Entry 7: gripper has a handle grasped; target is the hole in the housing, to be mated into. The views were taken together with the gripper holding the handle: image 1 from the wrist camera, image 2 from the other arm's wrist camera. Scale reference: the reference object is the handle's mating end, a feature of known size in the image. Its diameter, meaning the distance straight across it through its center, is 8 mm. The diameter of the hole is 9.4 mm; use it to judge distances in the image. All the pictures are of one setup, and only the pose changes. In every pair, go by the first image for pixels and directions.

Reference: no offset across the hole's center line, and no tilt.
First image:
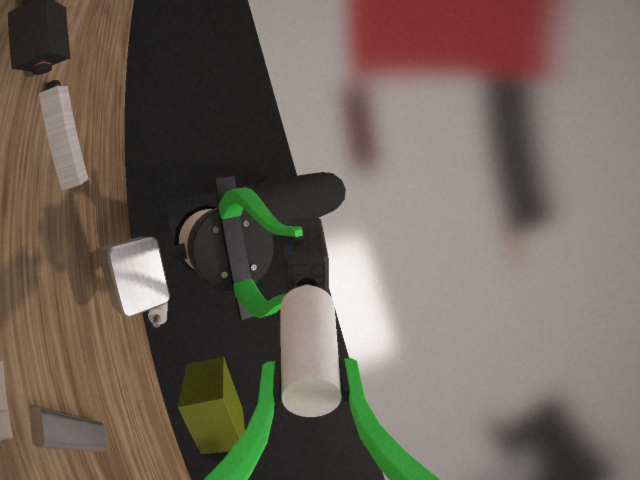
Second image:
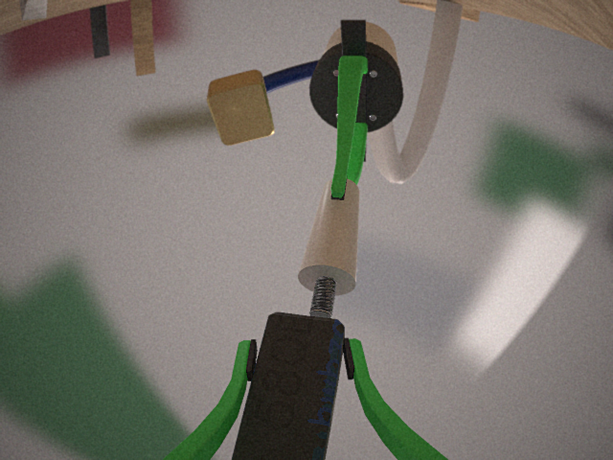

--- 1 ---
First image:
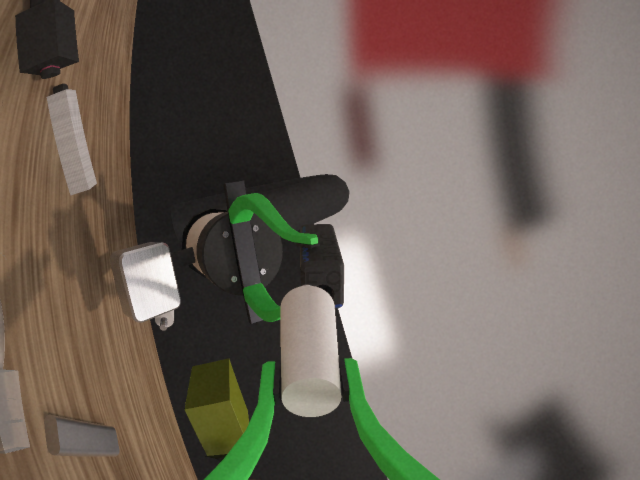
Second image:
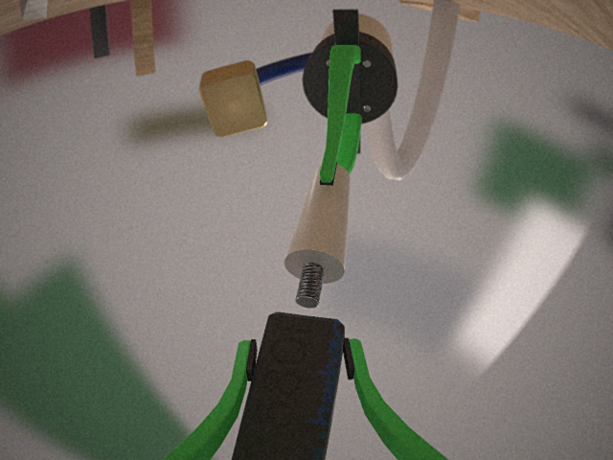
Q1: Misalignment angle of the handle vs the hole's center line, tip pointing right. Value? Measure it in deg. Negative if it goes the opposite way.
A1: 0
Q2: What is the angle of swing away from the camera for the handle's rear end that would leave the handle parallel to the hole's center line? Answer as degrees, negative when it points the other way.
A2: 0
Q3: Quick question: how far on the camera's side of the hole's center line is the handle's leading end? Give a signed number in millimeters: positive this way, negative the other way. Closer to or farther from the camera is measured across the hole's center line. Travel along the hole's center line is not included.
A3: 4.5

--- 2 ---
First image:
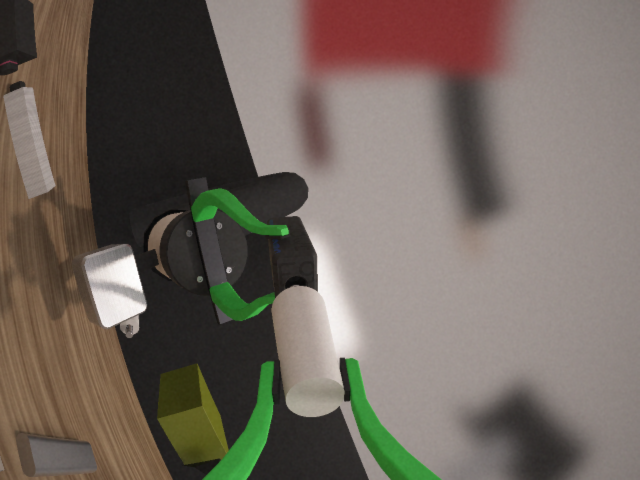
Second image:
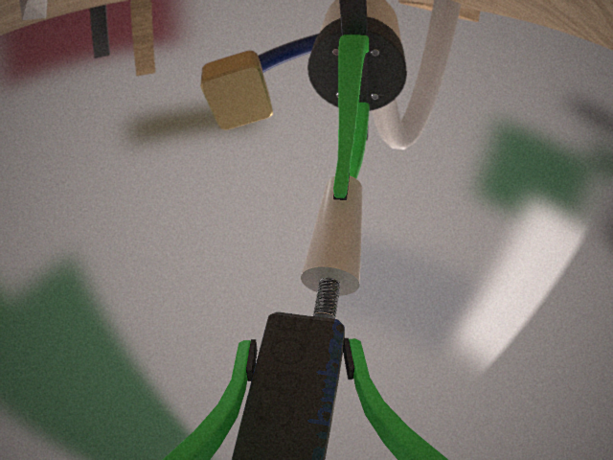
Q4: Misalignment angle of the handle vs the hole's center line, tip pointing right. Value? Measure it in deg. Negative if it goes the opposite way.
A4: 2
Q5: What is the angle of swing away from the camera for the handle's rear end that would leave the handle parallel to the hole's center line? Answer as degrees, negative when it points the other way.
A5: 0
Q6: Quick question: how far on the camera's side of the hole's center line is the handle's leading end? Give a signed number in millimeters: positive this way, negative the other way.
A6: -1.3

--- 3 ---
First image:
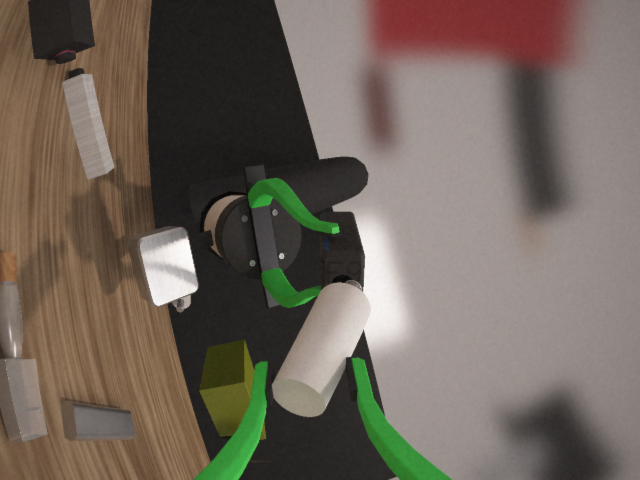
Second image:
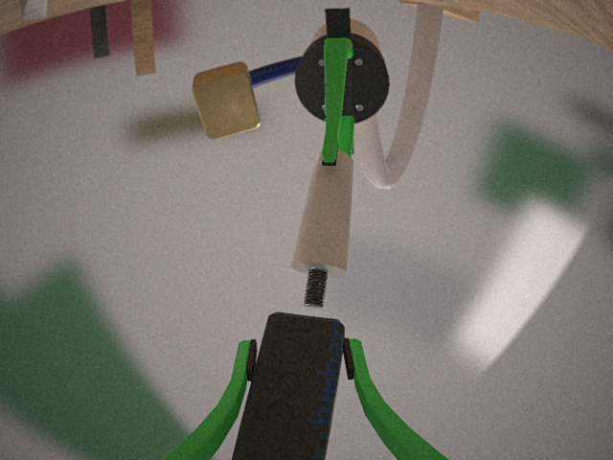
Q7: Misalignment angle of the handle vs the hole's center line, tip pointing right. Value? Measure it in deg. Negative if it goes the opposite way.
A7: 19
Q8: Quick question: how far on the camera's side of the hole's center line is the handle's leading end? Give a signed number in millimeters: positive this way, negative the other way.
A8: 3.1

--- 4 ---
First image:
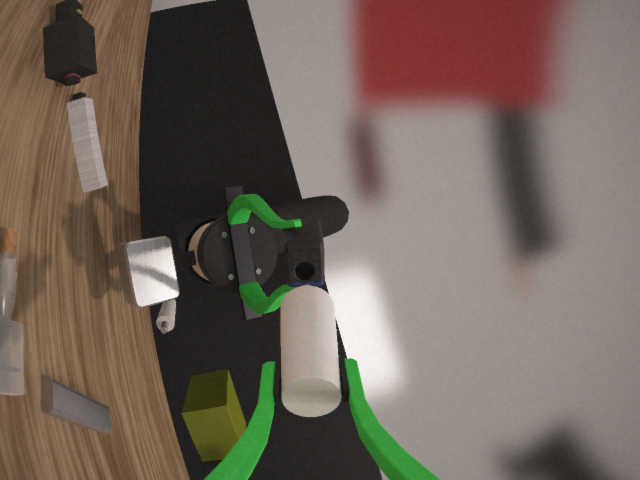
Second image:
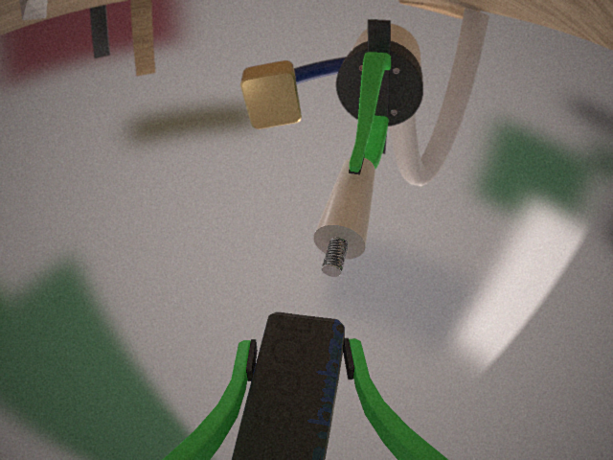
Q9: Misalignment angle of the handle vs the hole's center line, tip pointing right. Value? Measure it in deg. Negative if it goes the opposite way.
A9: -1
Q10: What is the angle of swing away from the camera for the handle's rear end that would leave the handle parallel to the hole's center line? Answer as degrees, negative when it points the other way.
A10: -5
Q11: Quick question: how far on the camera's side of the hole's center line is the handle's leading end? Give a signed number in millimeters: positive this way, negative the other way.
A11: -0.8
